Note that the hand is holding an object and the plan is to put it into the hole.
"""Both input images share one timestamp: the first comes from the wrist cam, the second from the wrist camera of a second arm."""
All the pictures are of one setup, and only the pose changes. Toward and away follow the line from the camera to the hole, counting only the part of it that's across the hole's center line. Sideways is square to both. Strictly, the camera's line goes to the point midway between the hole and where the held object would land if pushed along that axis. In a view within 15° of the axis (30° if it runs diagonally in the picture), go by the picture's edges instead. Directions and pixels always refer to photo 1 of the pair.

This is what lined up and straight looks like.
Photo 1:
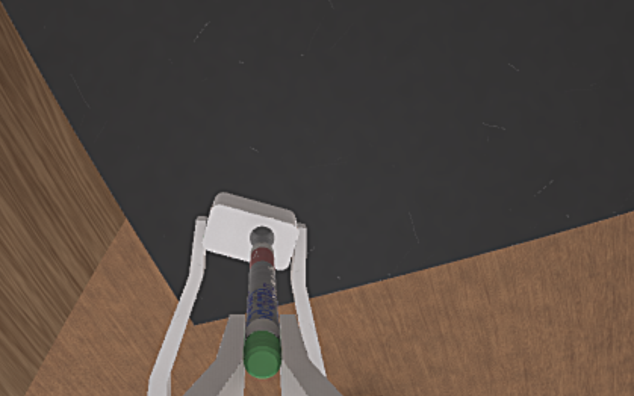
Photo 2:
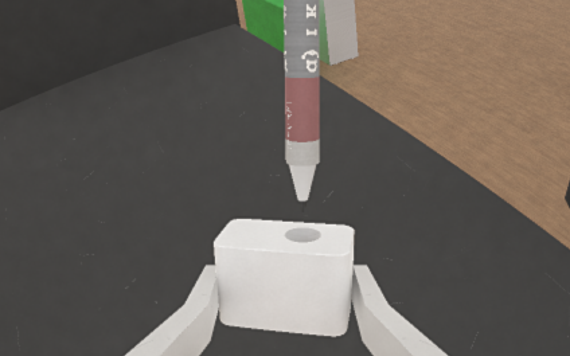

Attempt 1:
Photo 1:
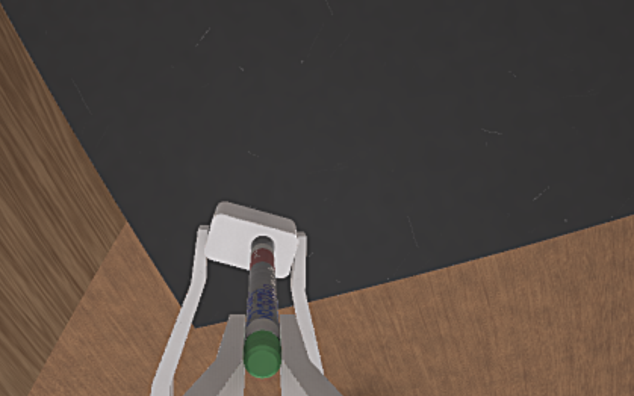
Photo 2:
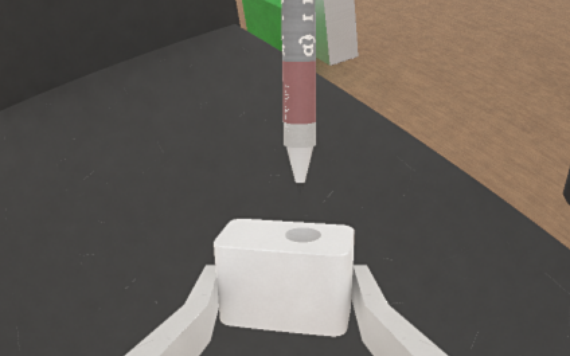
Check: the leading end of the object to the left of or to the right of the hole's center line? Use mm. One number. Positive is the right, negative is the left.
-0.2

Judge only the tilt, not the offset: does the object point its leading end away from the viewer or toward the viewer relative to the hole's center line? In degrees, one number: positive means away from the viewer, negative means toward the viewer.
0

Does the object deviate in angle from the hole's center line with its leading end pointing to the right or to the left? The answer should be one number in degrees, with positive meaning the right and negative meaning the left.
0

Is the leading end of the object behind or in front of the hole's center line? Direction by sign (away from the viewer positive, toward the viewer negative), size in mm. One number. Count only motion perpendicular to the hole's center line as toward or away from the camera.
-4.8

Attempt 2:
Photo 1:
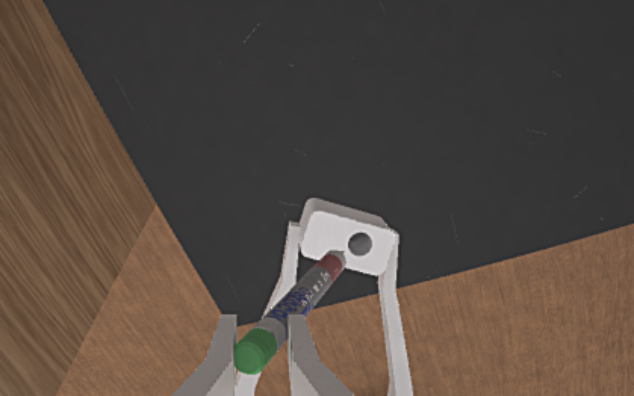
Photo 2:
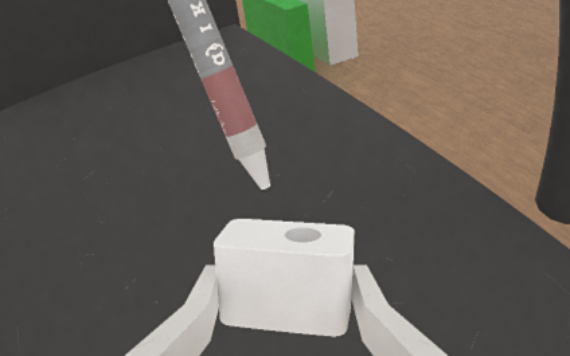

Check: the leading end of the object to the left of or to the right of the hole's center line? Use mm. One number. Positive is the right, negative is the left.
-8.3

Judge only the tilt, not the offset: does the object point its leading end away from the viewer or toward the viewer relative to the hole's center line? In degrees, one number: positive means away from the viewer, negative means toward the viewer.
12

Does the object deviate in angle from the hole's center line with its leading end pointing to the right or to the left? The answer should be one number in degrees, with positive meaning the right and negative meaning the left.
17

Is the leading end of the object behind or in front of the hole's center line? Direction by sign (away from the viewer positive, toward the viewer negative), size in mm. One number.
-4.8
